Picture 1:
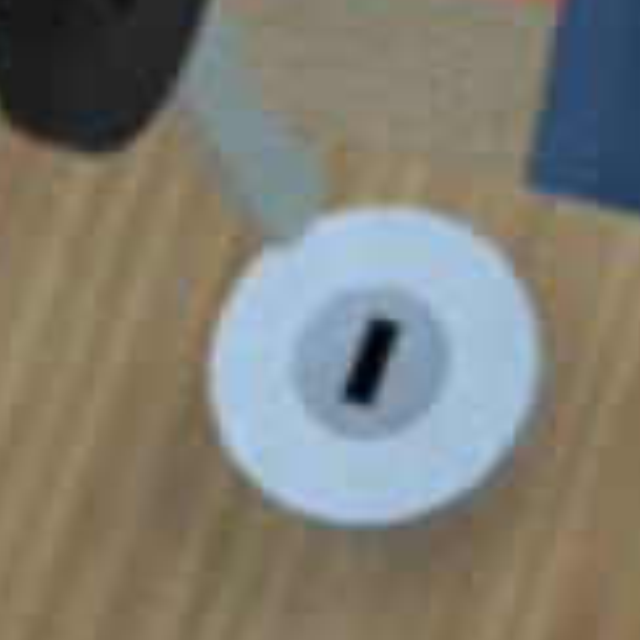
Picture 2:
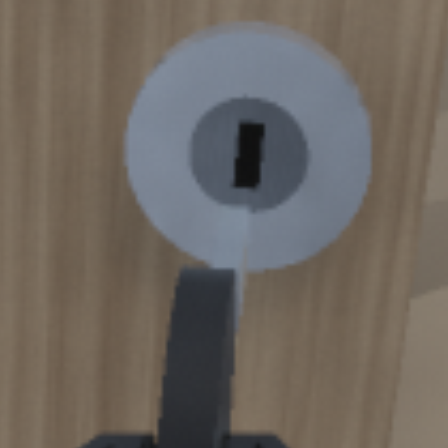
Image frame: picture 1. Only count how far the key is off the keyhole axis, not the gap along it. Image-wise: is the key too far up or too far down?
Too far up
